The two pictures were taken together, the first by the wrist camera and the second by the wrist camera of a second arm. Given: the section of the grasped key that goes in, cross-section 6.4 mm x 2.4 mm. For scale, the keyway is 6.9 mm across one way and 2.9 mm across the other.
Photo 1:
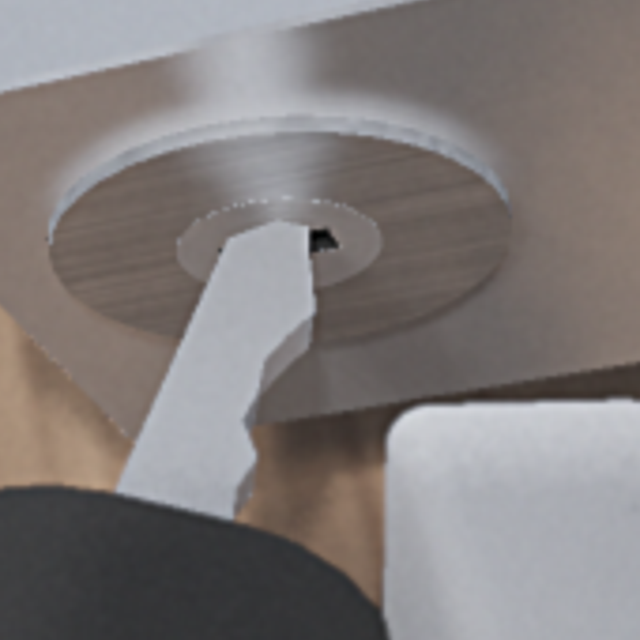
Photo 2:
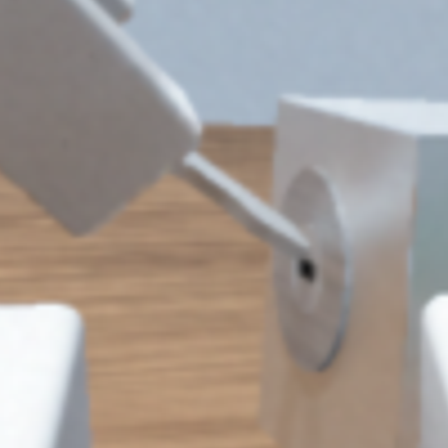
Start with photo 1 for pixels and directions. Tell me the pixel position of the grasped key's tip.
[290, 240]
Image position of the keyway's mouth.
[279, 247]
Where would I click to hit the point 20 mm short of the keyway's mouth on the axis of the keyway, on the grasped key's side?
[300, 564]
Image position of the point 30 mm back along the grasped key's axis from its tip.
[161, 559]
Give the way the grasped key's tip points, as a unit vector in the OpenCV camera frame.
[0.29, -0.48, 0.83]
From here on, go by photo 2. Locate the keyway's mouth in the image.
[306, 269]
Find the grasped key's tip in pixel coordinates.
[304, 253]
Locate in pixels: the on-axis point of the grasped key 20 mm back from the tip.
[187, 167]
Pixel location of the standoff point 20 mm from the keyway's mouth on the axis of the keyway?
[165, 269]
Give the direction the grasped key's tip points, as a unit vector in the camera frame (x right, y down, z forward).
[0.78, 0.59, 0.21]
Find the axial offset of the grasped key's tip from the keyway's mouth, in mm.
1 mm
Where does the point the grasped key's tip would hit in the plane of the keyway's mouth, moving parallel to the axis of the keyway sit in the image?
[311, 253]
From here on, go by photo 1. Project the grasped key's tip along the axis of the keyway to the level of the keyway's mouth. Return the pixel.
[289, 225]
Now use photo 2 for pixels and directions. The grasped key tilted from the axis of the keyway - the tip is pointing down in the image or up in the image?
down
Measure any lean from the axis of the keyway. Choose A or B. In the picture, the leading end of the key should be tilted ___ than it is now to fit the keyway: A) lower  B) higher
B
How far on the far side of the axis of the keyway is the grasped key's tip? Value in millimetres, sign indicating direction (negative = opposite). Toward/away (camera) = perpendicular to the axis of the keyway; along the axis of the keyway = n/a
-2
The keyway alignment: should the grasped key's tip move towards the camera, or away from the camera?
away
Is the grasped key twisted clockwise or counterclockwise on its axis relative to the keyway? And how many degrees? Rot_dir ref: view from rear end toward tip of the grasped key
clockwise, 21°
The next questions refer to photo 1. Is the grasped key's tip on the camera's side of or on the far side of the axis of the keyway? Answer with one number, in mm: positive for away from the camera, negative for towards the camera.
-3
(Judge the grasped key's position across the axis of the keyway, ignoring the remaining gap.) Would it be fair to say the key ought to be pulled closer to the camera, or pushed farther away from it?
pushed
